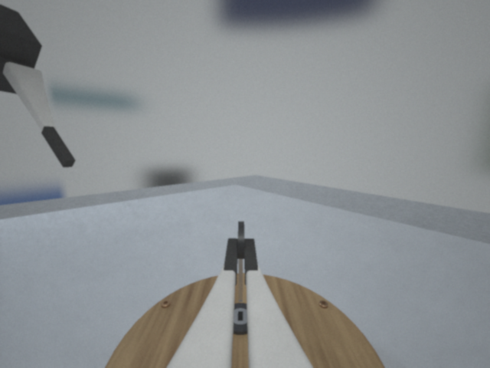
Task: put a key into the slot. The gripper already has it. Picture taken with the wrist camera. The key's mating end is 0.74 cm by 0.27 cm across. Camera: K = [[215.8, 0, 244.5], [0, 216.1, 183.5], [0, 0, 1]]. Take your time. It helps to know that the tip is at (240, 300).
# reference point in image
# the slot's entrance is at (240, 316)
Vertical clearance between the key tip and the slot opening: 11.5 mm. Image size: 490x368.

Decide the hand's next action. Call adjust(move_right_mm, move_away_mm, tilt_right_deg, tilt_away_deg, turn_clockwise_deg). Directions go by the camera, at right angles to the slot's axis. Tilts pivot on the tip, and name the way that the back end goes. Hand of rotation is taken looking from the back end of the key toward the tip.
adjust(0.1, 0.0, 0, 0, 0)
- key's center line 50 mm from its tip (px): (241, 226)
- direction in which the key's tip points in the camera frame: [-0.01, 0.98, 0.18]
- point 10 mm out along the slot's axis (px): (240, 302)
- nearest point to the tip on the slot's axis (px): (240, 300)
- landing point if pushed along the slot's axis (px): (240, 315)
